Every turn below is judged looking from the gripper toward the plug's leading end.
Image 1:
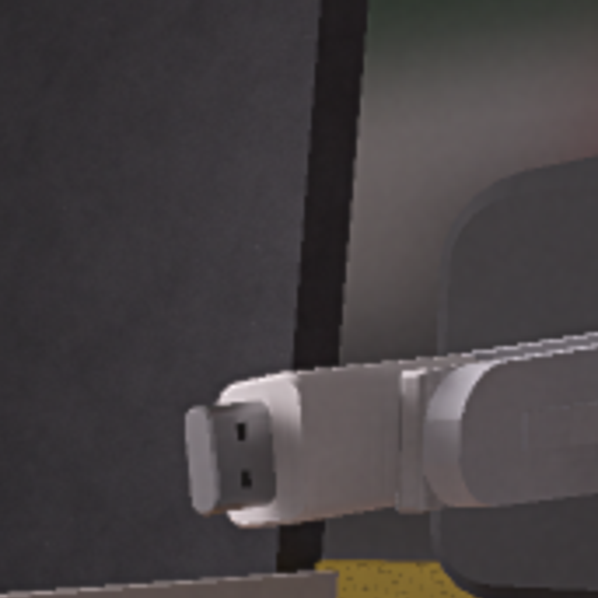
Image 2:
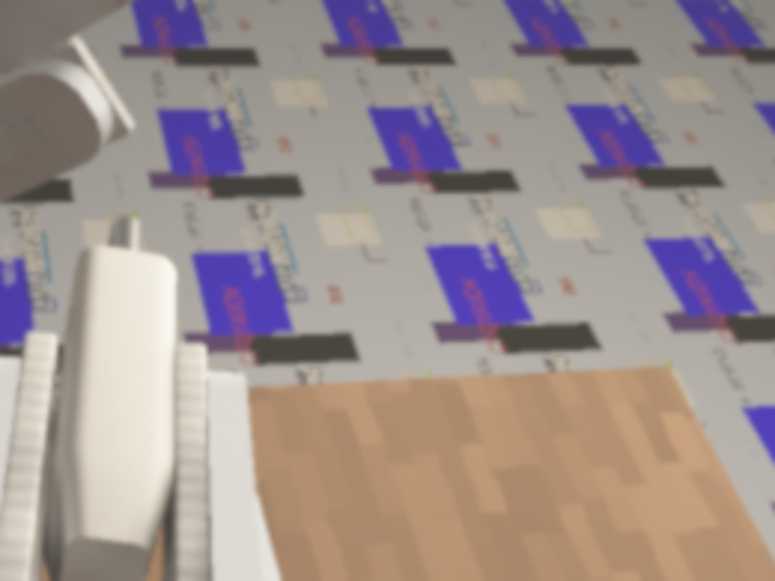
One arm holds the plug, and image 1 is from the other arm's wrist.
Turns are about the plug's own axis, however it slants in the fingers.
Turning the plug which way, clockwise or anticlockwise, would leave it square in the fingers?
Anticlockwise
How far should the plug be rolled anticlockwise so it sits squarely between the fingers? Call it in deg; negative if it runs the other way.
+6
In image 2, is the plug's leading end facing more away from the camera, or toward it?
Away
